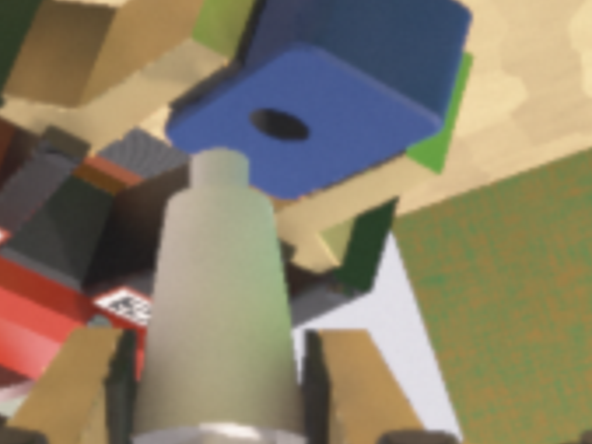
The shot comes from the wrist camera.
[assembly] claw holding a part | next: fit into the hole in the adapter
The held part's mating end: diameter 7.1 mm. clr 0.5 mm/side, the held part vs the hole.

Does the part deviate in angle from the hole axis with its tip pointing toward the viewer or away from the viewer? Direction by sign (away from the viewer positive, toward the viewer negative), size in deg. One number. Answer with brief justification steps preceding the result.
If it were straight, the part would be seen about 66° from end-on
It's seen about 64° from end-on
Its rear end leans 66 - 64 = 2° toward the viewer, so its tip points away from the viewer
Answer: 2
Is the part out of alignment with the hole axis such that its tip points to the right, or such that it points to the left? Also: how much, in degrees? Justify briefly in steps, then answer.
Tip at [219, 161]
30 mm back along its center line: [219, 400]
If it were straight, that would be at [141, 389]
The difference has a component of 77.7 px to the right
At about 8.85 px/mm, that's 77.7 / 8.85 = 8.8 mm
Its rear end leans asin(8.8 / 30) = 17° that way, so its tip points to the left
Answer: left, 17 deg
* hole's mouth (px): [279, 125]
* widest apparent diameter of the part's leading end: 58 px
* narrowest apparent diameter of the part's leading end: 25 px
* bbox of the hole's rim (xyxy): [248, 108, 310, 142]
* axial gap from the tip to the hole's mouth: 7.6 mm
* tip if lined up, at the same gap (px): [262, 178]
